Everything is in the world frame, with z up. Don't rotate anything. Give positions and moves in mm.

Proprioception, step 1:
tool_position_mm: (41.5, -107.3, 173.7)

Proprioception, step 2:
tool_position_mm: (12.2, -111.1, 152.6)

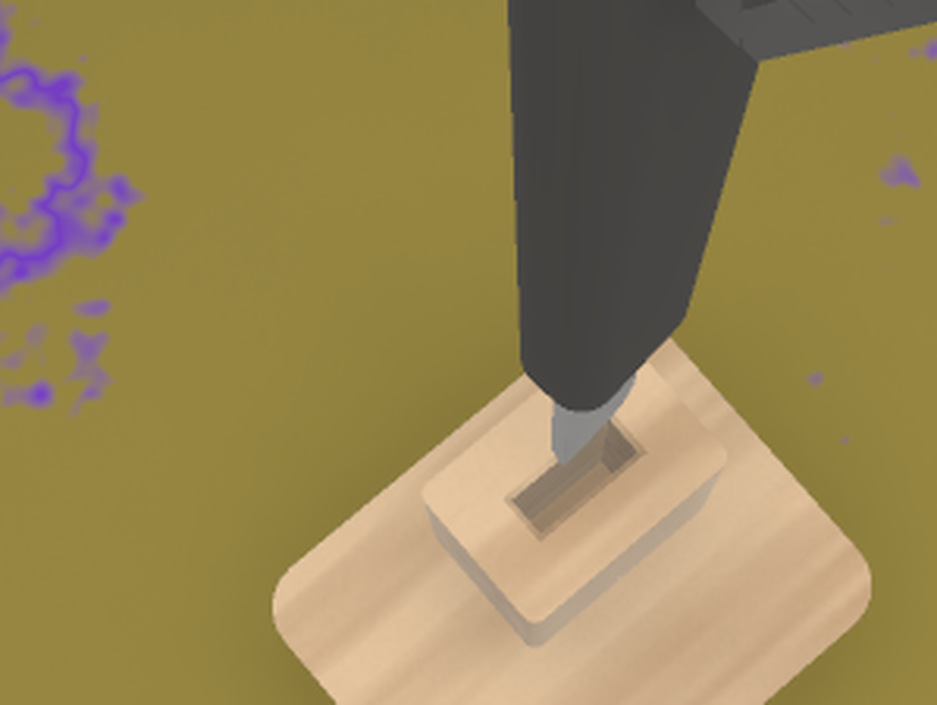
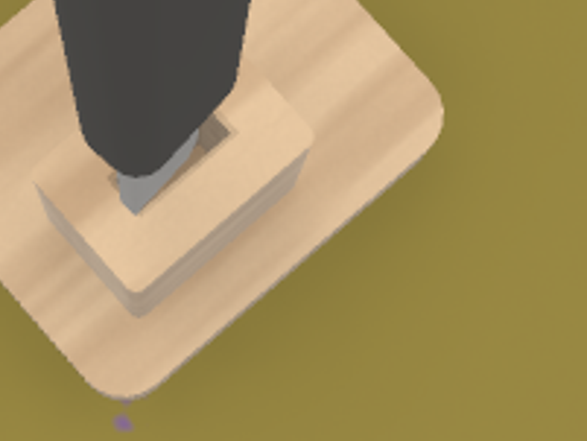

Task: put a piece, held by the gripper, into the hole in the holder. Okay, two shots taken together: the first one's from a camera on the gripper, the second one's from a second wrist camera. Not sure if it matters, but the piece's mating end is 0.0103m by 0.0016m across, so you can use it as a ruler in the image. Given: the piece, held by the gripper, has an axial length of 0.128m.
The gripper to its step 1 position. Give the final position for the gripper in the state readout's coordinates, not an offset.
(41.5, -107.3, 173.7)
